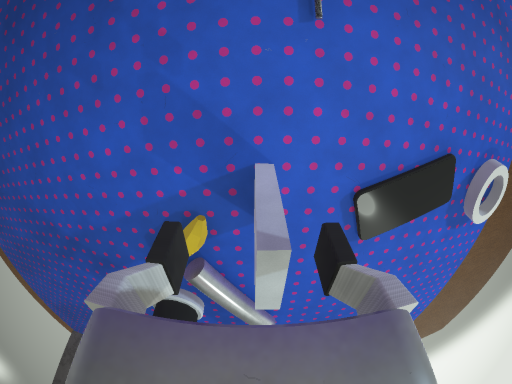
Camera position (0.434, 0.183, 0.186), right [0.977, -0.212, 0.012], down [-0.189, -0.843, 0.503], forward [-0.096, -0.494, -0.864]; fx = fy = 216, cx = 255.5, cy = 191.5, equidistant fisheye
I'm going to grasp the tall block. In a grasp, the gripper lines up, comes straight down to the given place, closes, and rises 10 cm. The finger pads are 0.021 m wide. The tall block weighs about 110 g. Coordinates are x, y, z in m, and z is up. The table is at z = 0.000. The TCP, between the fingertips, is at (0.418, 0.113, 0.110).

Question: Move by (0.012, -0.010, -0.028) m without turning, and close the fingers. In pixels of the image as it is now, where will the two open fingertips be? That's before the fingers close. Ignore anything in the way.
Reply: (220, 217) and (325, 217)

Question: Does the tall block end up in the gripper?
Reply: Yes.

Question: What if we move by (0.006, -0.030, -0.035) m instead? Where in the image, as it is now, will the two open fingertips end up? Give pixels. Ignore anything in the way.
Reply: (223, 236) and (316, 235)

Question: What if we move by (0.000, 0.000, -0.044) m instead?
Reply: (202, 193) and (301, 194)

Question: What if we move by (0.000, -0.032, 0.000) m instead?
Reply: (207, 278) and (318, 277)

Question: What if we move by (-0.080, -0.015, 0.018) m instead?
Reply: (86, 285) and (174, 303)

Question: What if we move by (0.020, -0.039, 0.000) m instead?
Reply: (243, 282) and (348, 276)

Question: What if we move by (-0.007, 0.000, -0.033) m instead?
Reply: (189, 205) and (294, 206)

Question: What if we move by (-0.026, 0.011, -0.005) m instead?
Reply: (137, 224) and (260, 228)

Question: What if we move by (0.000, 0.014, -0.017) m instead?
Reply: (183, 198) and (308, 199)
